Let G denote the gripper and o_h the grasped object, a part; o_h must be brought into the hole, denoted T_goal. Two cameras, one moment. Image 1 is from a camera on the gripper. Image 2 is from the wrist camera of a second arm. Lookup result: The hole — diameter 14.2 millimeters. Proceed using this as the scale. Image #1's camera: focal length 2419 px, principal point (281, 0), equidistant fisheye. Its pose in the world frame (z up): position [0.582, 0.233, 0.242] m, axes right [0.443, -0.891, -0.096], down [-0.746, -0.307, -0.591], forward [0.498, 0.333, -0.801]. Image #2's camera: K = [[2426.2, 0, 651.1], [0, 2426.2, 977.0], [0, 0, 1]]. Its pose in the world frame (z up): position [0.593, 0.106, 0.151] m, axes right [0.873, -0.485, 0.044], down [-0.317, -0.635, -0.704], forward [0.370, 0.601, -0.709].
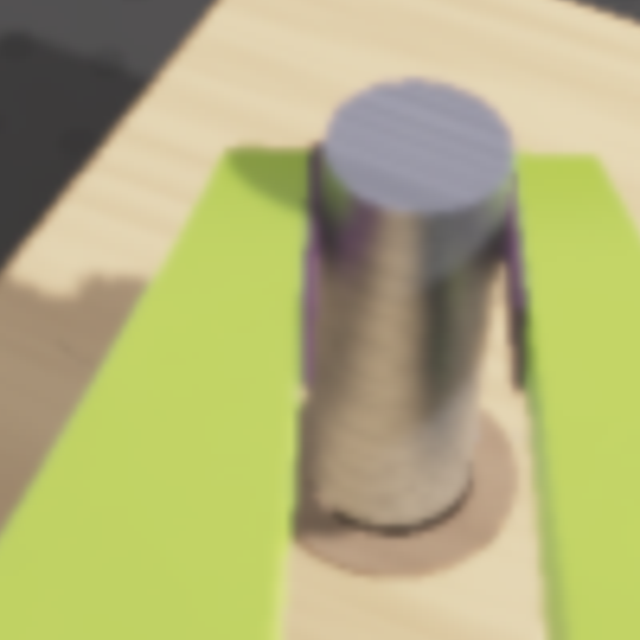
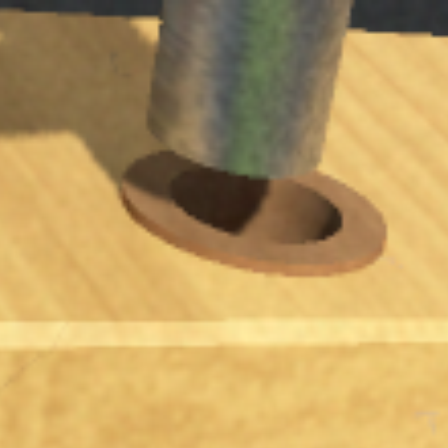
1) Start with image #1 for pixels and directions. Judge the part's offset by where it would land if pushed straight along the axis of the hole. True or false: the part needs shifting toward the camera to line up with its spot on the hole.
False

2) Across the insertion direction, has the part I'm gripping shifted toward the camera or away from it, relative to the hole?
It has shifted toward the camera.
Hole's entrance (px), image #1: (392, 470)
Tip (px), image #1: (388, 458)
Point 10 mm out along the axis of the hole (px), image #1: (397, 397)
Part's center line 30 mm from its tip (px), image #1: (413, 208)
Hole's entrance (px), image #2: (256, 204)
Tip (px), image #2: (234, 138)
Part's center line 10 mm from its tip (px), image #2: (255, 13)
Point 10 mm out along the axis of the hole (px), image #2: (274, 84)
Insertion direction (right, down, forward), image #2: [-0.24, 0.76, 0.61]
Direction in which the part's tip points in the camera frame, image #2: [-0.27, 0.75, 0.60]
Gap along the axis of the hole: 5.8 mm
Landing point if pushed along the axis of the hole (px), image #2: (224, 208)
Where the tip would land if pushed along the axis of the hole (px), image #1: (385, 499)

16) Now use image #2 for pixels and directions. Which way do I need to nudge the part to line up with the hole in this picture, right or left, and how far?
Right, 2.5 mm
